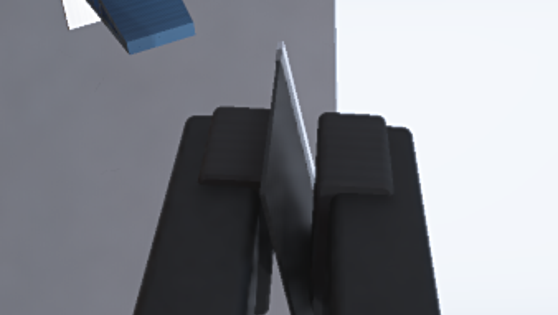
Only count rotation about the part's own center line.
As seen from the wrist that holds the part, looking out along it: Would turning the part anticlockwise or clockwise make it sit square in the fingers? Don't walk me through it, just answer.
clockwise
